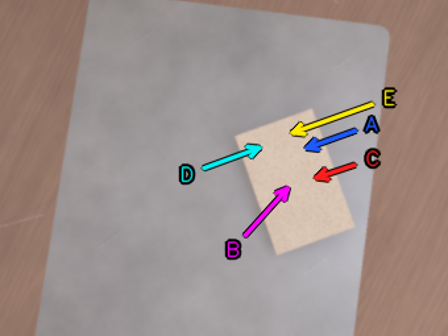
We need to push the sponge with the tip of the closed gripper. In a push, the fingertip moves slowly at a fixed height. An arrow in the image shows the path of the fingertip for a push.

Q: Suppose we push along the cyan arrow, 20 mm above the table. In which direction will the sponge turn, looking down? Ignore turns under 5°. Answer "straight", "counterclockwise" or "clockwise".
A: clockwise

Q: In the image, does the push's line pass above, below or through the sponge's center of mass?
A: Above it

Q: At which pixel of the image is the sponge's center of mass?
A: (296, 182)

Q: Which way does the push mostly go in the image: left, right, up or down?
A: right

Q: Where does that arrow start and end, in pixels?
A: From (204, 168) to (259, 148)
